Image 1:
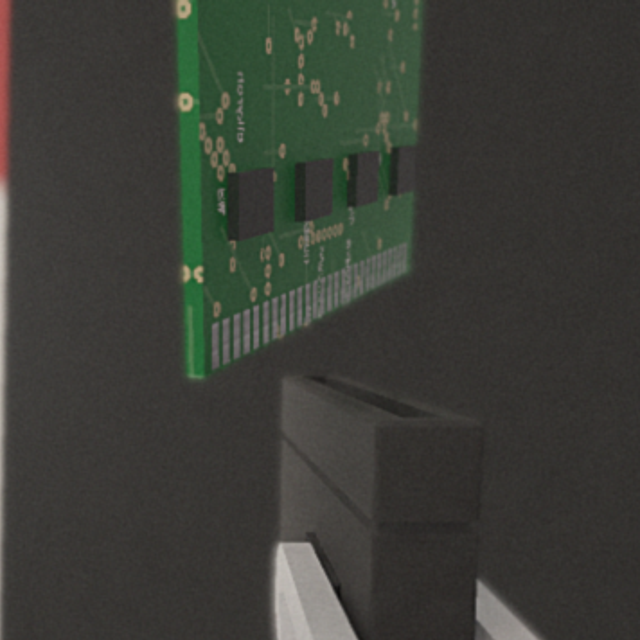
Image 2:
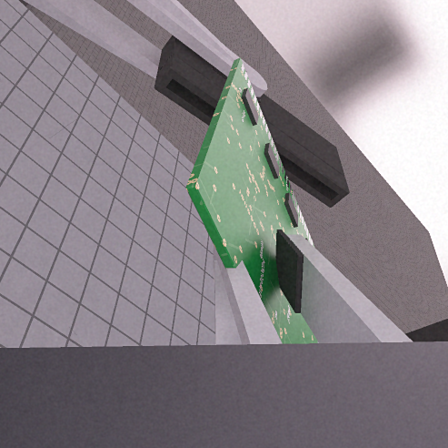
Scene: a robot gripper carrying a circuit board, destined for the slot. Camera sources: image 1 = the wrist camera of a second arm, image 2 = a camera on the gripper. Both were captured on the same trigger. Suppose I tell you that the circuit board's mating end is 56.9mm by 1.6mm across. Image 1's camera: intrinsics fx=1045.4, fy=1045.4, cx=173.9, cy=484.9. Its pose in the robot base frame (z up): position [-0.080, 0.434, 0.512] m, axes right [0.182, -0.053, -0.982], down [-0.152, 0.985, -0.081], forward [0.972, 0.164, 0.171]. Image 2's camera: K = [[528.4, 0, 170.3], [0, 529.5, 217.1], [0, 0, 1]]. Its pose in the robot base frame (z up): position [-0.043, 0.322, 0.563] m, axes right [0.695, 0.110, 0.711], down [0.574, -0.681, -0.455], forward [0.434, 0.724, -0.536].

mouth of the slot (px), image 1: (353, 390)
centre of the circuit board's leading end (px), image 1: (322, 313)
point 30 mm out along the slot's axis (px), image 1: (361, 68)
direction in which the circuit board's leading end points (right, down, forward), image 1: [0.03, 0.94, 0.34]
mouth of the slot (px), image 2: (257, 144)
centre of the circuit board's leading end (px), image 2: (278, 161)
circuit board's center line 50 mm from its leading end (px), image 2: (266, 287)
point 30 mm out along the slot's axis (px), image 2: (264, 217)
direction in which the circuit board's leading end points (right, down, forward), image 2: [0.21, -0.54, 0.82]
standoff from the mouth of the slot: 7 mm
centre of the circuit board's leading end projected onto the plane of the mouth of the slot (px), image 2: (275, 145)
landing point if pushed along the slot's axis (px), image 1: (321, 388)

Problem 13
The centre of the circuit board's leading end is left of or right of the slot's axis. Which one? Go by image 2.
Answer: right

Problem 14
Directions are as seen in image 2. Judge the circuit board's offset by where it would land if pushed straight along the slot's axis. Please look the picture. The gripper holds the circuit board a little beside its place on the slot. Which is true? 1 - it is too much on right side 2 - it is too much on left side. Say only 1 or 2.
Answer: 1

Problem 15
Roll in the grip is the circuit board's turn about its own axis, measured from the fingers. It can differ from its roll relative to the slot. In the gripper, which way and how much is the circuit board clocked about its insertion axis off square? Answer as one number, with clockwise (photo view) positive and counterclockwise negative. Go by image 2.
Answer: -25.3°

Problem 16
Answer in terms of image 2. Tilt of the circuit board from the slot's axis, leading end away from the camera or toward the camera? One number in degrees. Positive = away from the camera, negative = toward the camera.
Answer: +9.3

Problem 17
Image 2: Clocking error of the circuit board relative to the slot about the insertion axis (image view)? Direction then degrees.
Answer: CW 28.0 deg

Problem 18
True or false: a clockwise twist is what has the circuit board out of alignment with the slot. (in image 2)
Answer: True

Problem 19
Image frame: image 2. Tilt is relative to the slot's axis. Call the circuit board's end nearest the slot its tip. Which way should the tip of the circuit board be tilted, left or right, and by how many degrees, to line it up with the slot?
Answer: Left, 6.2 degrees

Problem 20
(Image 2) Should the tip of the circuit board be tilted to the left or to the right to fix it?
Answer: The tip should be tilted to the left.

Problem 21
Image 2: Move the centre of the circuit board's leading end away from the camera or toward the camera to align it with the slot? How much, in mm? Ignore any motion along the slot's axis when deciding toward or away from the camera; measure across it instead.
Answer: toward, 1 mm

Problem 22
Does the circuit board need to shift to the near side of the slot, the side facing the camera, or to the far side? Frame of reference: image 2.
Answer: near
